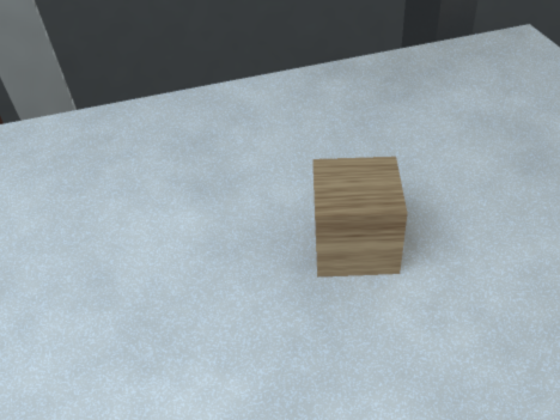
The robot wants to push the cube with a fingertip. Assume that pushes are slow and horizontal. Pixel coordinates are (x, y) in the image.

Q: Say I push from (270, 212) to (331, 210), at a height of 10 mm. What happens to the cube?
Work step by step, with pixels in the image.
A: In the image, it goes mostly right.
The center of mass is at (356, 216). Projected to the push's height, it's at (355, 235).
The push's line passes above the center of mass.
Pushing right, above the center of mass, turns it clockwise.
Answer: It slides, and turns clockwise by about 25° (seen from above).
